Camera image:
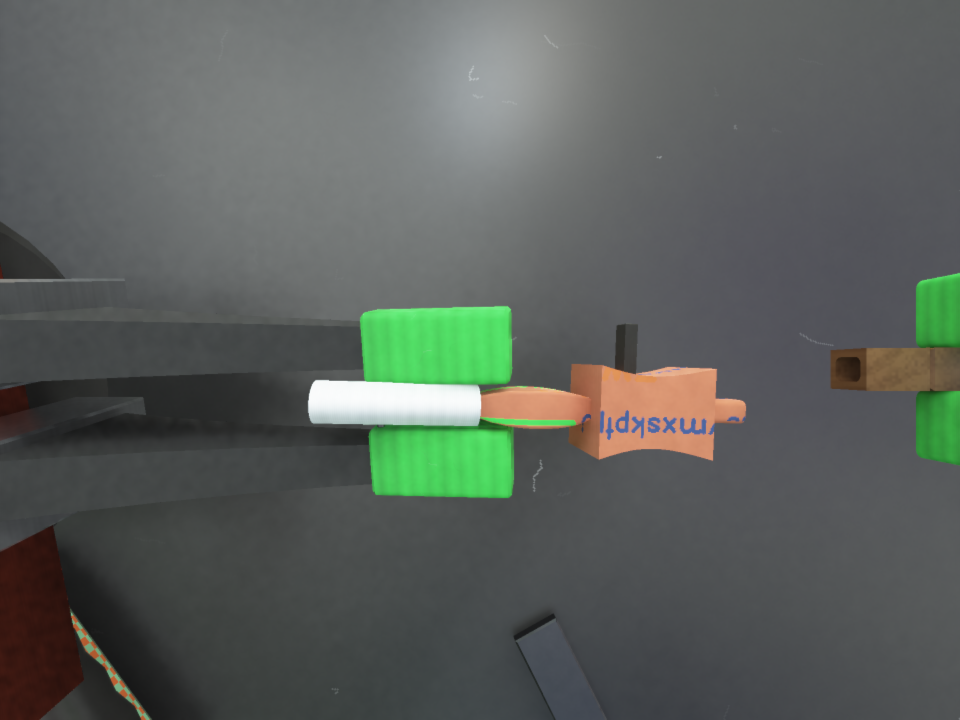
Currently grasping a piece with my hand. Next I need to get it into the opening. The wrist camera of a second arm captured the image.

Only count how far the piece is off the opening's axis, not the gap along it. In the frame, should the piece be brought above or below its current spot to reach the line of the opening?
Above

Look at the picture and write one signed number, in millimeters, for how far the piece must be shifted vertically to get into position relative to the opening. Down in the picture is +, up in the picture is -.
-6.7 mm

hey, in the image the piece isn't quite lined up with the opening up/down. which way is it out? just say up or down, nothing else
down

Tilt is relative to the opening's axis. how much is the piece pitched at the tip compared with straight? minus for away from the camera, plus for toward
-11°

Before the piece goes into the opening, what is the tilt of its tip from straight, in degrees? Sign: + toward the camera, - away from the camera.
-11°

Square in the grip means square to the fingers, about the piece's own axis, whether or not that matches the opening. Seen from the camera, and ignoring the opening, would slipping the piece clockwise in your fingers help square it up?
Yes

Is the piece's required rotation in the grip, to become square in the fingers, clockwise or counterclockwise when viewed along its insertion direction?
Clockwise

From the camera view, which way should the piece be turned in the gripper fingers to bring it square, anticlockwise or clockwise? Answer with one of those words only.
clockwise

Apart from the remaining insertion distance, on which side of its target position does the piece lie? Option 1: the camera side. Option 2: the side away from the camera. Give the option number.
2

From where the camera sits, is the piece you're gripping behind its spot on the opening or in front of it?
Behind
